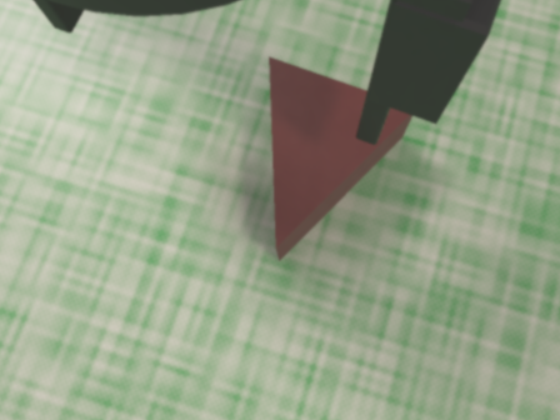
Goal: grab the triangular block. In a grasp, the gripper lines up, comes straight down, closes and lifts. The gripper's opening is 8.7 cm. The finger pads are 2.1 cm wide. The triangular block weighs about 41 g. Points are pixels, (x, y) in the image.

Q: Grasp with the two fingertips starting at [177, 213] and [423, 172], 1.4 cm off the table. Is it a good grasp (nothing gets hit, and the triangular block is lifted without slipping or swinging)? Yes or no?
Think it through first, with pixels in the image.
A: Way in: clear.
The fingers overlap it by 1.3 cm from their tips.
Width at the pads: 2.9 cm
Once gripped, the pads press on it about 25° from head-on.
Weight: about 41 g
Center of mass: [319, 148], 1.5 cm horizontally from the middle of where it's gripped
The pads can hold that.
Answer: Yes
